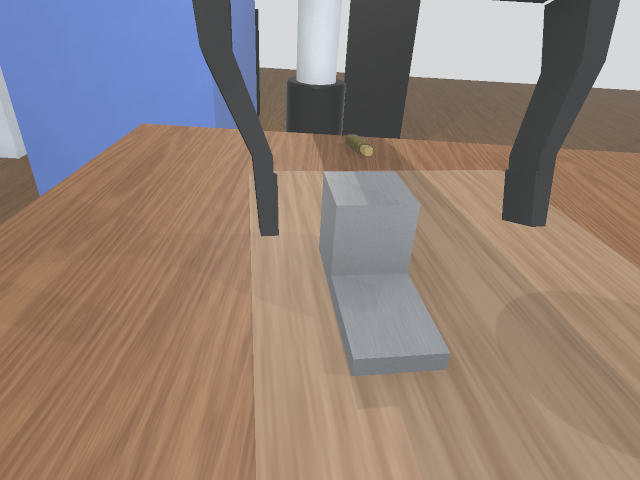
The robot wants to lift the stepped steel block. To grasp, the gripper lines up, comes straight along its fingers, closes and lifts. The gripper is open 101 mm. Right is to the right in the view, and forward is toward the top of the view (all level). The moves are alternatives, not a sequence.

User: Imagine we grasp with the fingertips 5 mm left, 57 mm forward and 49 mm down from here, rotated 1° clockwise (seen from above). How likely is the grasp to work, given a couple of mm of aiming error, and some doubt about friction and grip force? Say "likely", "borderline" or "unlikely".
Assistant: likely

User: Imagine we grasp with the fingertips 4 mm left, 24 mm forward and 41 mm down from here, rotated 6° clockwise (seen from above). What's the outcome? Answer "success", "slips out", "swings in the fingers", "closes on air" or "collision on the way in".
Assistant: success

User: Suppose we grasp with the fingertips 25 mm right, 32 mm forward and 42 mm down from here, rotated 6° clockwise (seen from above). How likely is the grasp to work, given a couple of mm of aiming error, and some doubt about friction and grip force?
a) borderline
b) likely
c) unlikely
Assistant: a

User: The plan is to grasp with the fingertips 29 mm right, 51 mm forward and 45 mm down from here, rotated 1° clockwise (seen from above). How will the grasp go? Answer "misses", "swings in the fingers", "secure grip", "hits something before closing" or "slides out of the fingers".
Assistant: hits something before closing

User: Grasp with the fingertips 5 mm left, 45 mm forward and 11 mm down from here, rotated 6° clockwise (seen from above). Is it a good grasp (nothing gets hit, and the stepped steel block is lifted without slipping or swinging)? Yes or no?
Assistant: Yes

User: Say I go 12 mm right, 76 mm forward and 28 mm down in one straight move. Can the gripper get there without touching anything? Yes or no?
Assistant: Yes

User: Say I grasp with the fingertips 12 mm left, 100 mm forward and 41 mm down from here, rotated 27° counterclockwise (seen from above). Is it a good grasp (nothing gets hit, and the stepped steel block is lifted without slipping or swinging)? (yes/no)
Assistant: no

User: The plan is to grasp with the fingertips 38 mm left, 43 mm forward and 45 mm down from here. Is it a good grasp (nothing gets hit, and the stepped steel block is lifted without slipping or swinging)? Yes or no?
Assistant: No

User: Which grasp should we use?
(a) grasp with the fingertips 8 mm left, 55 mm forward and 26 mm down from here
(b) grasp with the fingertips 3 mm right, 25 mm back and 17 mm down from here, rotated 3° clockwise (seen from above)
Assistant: (a)

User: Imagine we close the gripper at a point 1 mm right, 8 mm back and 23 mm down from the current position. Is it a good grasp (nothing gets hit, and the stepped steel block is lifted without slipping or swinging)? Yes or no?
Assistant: No

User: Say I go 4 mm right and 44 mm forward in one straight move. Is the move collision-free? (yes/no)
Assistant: yes
